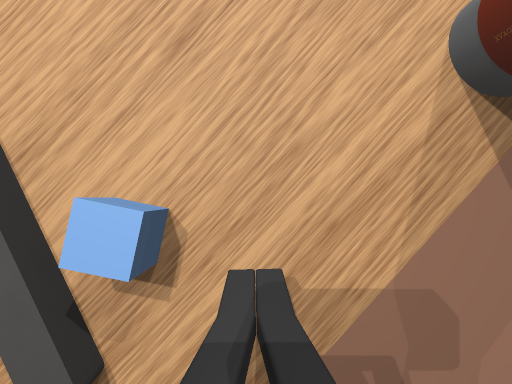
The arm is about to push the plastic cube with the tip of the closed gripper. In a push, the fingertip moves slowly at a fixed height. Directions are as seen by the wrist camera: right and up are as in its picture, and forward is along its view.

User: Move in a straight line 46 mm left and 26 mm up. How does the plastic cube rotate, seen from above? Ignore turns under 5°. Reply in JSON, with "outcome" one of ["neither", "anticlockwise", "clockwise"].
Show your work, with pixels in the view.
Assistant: The push goes from [255, 280] to [135, 210].
In the view, it goes mostly left.
The center of mass is at [120, 234]. Projected to the push's height, it's at [110, 237].
The push's line passes above the center of mass.
Pushing left, above the center of mass, turns it counterclockwise.
Answer: {"outcome": "anticlockwise"}

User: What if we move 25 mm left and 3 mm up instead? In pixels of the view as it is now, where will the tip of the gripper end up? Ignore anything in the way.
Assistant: [190, 271]

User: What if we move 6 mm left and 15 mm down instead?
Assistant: [238, 320]

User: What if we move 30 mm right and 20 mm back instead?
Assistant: [356, 304]
